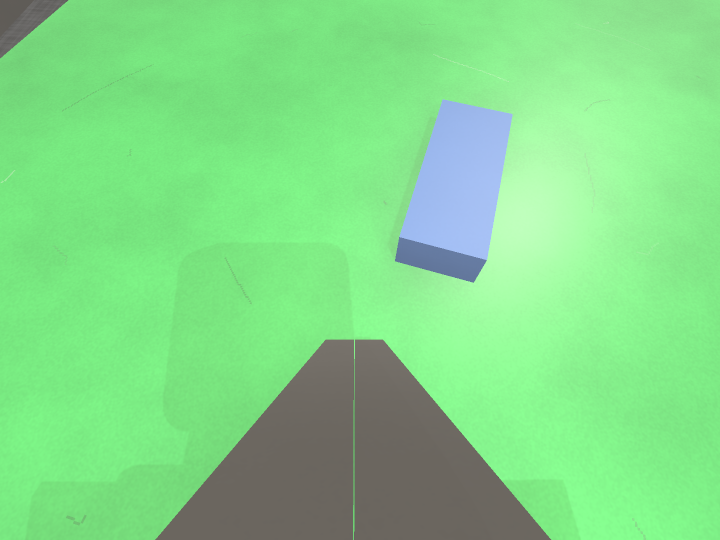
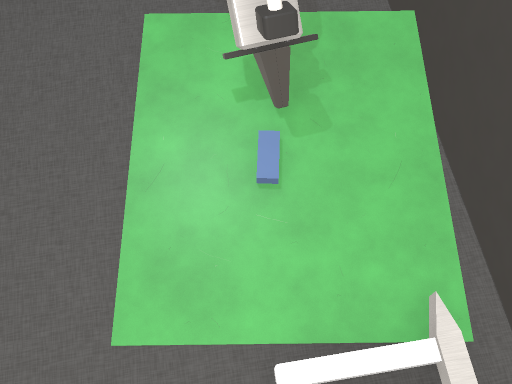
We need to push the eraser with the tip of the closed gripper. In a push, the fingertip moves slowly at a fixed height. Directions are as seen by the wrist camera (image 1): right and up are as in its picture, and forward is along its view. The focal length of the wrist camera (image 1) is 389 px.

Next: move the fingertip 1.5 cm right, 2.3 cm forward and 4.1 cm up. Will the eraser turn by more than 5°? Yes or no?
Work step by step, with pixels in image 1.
The push goes from (354, 368) to (405, 207).
In image 1, it goes mostly up.
The center of mass is at (456, 183).
The push's line passes left of the center of mass.
Pushing up, left of the center of mass, turns it clockwise.
Answer: Yes
